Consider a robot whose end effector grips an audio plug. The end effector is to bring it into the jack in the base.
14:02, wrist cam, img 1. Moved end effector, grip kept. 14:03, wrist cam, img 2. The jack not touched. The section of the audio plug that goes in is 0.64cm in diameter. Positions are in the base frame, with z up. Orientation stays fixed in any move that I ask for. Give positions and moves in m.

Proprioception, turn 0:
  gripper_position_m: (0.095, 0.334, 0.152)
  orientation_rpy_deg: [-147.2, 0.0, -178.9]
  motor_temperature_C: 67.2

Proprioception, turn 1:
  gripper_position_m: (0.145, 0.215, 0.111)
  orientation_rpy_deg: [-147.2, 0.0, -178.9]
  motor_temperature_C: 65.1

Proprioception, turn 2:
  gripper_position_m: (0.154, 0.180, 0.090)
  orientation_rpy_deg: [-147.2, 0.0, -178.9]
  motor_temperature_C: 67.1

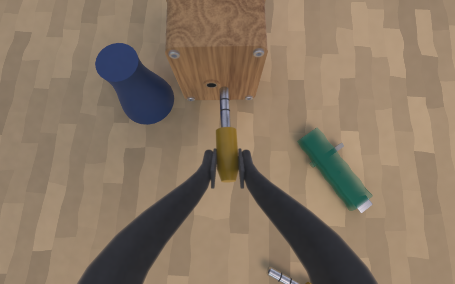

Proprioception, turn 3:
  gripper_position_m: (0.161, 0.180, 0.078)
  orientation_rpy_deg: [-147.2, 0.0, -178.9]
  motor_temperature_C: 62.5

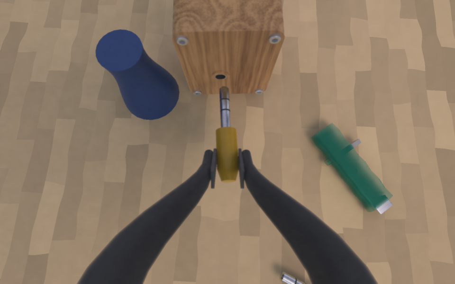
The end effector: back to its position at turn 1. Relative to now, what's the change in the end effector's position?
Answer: (-0.016, 0.035, 0.033)
